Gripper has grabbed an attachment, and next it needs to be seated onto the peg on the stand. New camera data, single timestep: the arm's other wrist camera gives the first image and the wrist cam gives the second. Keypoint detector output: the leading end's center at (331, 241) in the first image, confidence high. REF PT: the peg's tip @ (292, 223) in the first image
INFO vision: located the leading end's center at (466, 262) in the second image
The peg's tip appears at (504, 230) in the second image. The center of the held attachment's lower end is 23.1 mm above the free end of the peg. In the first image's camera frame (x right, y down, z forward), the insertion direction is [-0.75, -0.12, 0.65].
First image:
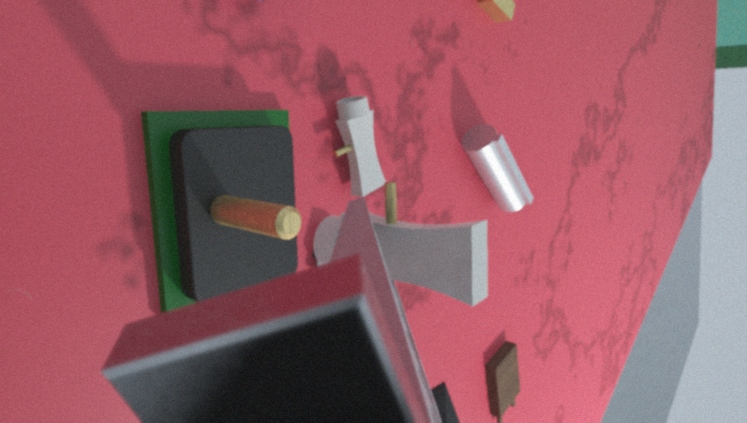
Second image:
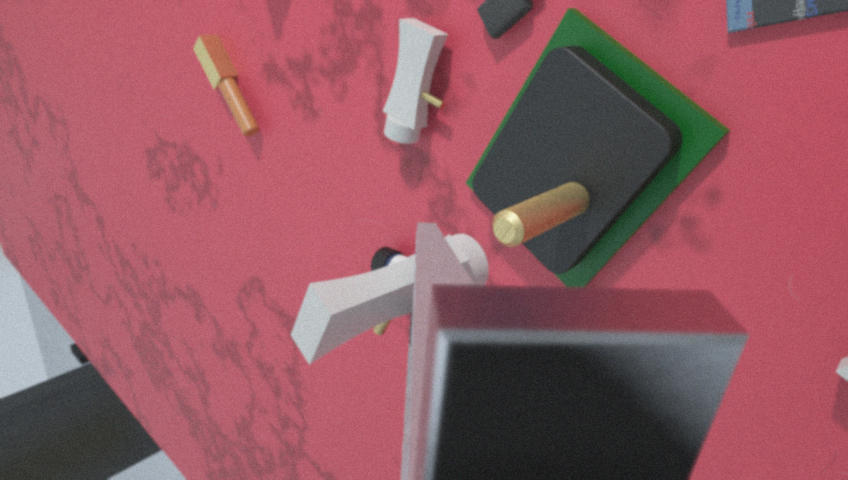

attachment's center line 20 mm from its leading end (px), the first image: (385, 249)
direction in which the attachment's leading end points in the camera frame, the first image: [-0.80, -0.07, 0.60]
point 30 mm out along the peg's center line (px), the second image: (436, 261)
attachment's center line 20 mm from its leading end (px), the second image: (409, 285)
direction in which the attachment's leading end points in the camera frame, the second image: [0.74, -0.25, 0.62]
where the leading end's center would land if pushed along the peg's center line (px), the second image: (517, 237)
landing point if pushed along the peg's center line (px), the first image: (281, 230)

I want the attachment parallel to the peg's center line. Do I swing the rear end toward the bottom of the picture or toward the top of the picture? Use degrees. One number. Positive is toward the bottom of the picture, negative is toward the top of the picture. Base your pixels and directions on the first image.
+3

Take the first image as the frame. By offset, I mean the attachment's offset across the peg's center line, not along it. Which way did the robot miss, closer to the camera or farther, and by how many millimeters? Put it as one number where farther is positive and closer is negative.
-3.8 mm

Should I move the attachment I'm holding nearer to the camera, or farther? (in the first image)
I should move it farther.

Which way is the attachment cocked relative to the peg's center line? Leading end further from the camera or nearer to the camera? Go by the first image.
nearer

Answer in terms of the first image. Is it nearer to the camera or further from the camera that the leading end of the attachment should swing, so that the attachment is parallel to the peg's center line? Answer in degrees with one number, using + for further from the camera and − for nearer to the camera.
+3

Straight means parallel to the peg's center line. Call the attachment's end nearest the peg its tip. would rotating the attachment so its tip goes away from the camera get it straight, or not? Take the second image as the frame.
yes
